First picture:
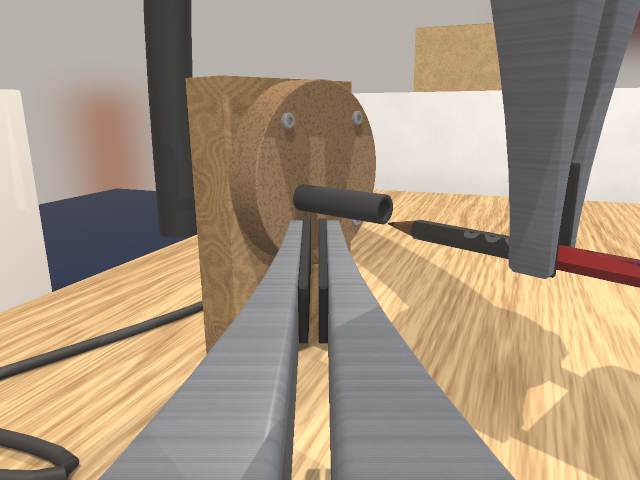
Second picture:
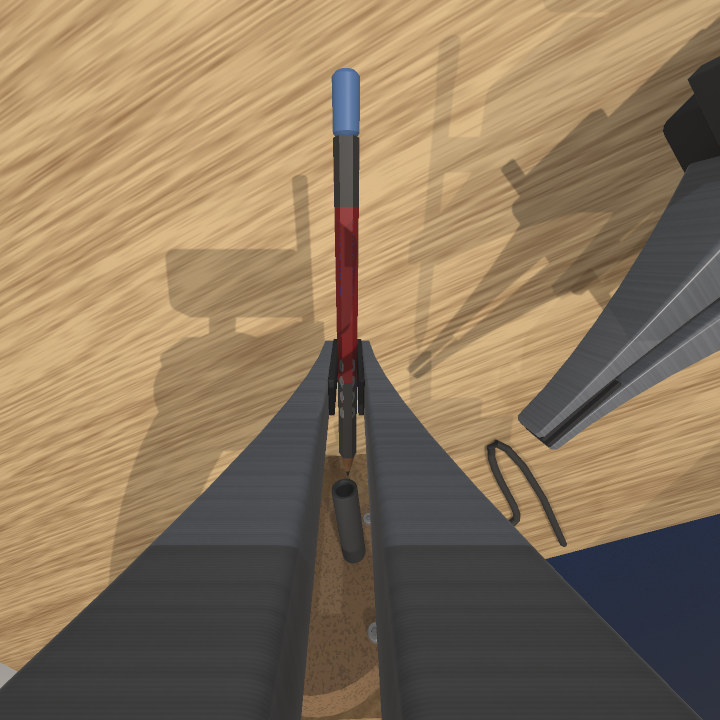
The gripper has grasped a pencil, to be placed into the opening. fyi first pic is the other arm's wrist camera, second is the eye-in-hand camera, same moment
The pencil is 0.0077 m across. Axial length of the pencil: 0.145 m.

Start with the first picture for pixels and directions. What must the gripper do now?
Tilt the pencil's tail end 6° away from the viewer, pivoting on its leading end. Shift the pencil 5.2 mm toward the top of the picture and 0.6 mm away from the viewer. Then slide it straight in.
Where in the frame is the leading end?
(388, 223)
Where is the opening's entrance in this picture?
(385, 209)
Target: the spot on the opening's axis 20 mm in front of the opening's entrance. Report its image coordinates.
(430, 216)
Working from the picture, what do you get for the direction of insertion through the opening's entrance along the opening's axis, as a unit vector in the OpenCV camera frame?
[-0.76, -0.16, 0.63]
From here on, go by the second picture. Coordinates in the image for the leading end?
(347, 475)
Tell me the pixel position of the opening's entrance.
(344, 488)
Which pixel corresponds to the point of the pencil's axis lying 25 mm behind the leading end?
(347, 432)
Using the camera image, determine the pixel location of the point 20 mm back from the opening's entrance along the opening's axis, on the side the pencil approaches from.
(339, 454)
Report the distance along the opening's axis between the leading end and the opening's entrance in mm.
2.9 mm
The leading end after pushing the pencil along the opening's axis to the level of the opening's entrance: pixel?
(348, 479)
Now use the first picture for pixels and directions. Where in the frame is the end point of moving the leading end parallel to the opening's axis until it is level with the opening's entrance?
(382, 222)
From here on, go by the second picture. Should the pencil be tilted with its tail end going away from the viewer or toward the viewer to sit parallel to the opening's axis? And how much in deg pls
1° away
